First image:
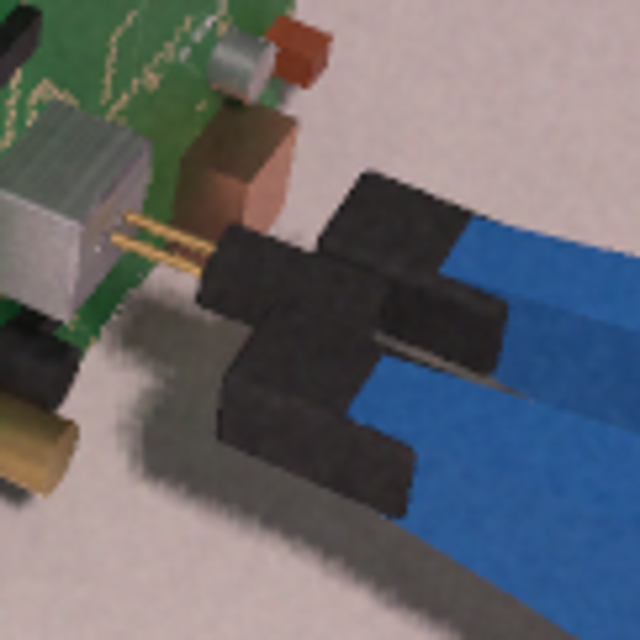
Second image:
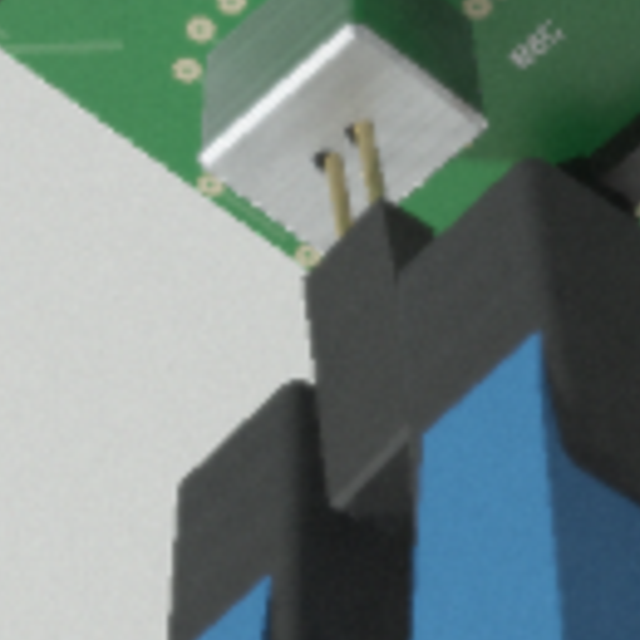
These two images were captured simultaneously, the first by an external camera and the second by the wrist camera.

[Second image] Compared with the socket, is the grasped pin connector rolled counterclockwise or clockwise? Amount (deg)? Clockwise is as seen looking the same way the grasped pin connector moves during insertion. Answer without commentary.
Counterclockwise, 4.1°

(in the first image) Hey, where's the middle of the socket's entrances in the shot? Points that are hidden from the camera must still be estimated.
(111, 231)

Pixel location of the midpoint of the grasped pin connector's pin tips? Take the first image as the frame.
(119, 226)

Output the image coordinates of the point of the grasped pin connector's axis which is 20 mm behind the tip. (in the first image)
(367, 323)

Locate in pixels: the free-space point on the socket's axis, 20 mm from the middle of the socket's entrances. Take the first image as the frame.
(353, 335)

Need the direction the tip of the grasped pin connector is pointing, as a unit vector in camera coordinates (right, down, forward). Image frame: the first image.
[-0.91, -0.32, 0.27]

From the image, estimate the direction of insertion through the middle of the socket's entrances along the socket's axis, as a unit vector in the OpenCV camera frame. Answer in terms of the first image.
[-0.88, -0.33, 0.36]

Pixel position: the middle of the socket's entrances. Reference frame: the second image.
(342, 148)

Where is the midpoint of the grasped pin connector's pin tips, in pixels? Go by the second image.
(349, 143)

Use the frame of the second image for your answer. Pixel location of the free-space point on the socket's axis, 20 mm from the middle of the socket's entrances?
(357, 486)

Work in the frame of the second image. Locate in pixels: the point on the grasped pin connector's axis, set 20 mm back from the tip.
(405, 466)

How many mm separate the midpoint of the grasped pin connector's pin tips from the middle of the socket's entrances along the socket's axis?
0 mm

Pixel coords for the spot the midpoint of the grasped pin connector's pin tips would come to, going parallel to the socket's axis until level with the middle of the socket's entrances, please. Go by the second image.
(348, 139)

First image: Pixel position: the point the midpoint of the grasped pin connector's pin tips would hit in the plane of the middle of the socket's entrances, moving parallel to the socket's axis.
(115, 224)

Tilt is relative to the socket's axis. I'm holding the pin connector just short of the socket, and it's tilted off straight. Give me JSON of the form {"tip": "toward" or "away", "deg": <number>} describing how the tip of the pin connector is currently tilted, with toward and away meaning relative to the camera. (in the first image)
{"tip": "toward", "deg": 5.1}

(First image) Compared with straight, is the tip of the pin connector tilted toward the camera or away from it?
The tip is tilted 5.1° toward the camera.
